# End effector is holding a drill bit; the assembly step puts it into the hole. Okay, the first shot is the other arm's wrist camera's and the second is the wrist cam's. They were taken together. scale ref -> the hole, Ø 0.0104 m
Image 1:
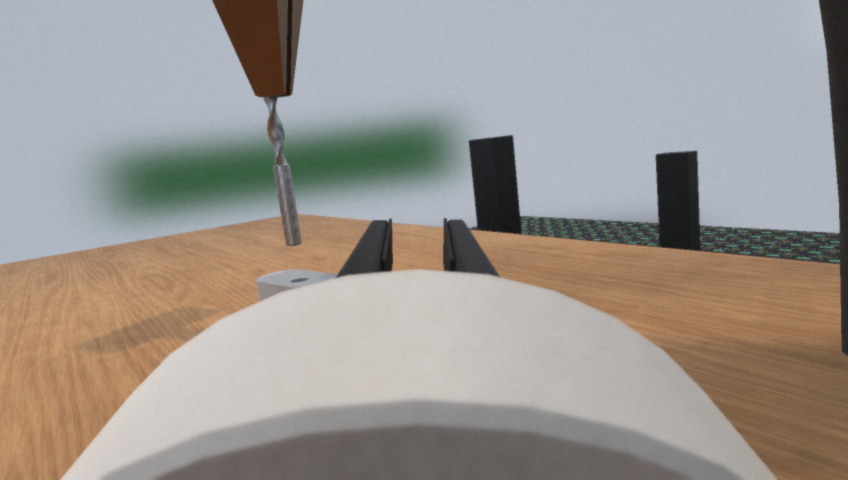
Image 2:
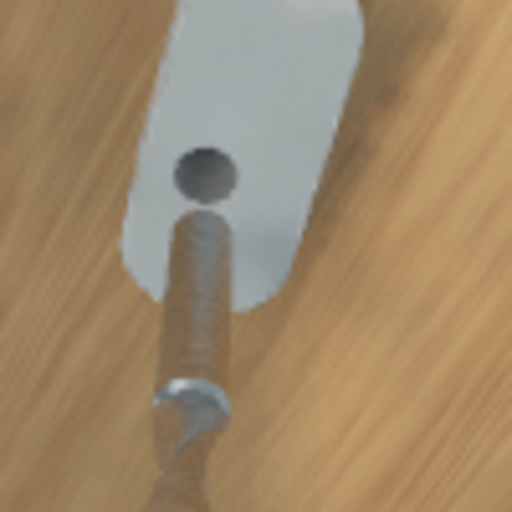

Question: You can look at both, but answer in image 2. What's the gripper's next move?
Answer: It's lined up and straight, so guide it straight in.
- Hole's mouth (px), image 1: (299,279)
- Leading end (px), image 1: (294,245)
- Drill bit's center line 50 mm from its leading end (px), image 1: (280,159)
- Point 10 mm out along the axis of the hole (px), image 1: (296,263)
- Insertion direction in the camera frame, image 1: [0.12, 0.98, 0.17]
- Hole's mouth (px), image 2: (205,176)
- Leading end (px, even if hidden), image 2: (202,234)
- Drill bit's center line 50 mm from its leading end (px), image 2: (190,426)
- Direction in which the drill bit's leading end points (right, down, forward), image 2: [0.00, -0.35, 0.94]
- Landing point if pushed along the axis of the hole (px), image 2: (205,176)
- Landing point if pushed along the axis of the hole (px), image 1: (299,279)
